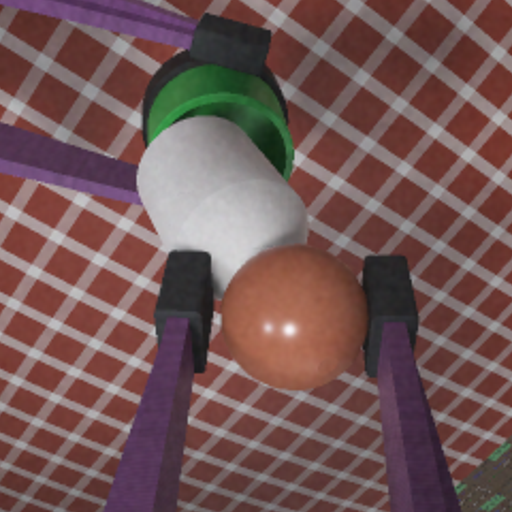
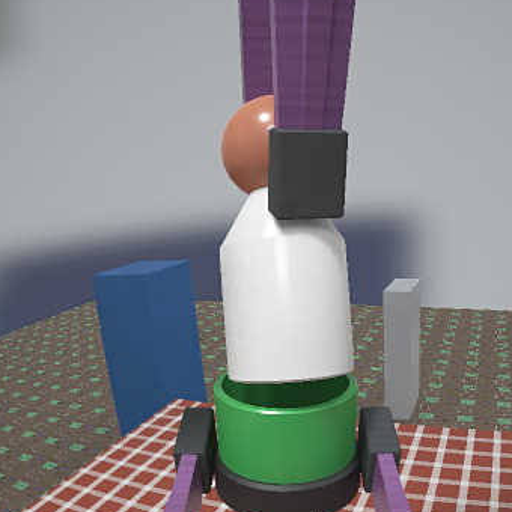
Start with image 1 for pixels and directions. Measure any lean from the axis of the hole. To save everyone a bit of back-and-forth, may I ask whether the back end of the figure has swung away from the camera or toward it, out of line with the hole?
Away
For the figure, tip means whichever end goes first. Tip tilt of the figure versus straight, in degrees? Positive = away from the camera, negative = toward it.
-2°
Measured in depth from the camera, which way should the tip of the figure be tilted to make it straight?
Away from the camera
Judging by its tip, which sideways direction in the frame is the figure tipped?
Left
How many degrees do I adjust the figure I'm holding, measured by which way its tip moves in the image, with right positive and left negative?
15°
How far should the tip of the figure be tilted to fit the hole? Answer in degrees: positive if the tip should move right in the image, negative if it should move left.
+15°
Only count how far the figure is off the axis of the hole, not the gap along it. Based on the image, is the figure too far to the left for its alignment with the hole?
Yes
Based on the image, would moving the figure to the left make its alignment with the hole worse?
Yes
